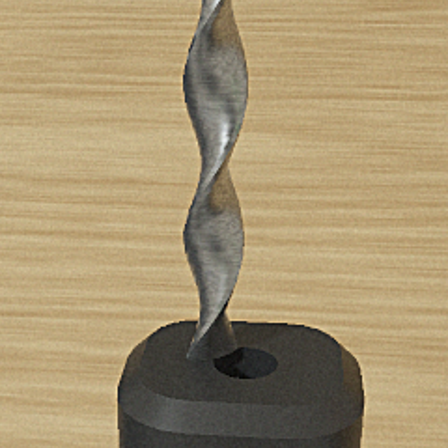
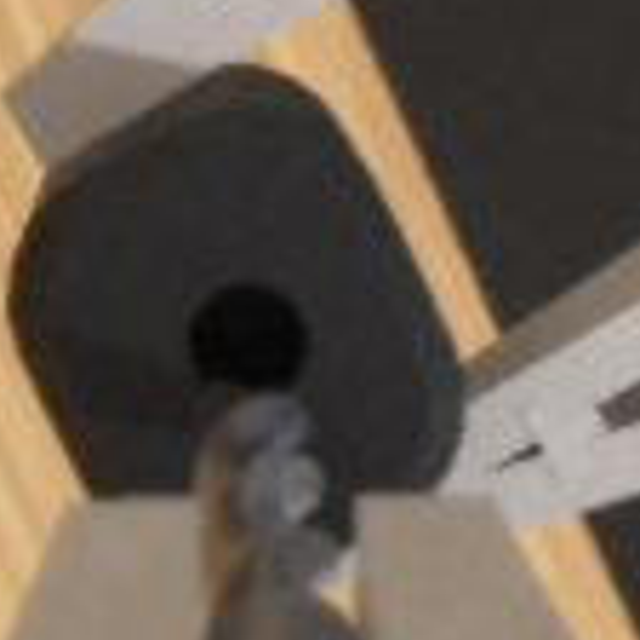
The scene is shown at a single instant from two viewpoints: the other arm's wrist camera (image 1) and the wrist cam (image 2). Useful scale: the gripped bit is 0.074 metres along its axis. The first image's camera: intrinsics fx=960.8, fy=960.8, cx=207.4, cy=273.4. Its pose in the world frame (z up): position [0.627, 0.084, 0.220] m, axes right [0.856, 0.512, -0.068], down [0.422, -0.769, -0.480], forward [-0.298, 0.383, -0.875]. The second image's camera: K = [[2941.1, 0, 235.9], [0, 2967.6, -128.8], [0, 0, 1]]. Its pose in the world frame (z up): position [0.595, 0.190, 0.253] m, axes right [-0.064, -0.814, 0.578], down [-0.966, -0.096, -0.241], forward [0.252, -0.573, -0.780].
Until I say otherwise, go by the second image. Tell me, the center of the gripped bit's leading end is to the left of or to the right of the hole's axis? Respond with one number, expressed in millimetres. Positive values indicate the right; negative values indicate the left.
0
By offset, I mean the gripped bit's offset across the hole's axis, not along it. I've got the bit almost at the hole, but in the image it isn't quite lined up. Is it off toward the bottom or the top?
bottom
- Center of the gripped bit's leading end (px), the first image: [212, 352]
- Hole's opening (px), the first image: [245, 362]
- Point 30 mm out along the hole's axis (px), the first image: [256, 2]
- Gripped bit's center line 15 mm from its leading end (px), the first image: [214, 188]
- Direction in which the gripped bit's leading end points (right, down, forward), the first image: [-0.01, 0.92, 0.40]
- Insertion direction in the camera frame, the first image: [-0.01, 0.92, 0.40]
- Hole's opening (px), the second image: [247, 344]
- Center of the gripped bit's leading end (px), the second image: [249, 418]
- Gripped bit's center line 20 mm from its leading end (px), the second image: [262, 517]
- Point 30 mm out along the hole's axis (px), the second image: [269, 486]
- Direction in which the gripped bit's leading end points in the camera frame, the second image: [-0.02, -0.01, 1.00]
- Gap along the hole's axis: 0 mm
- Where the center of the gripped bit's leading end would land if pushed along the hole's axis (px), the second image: [249, 417]
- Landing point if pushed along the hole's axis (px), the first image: [212, 353]
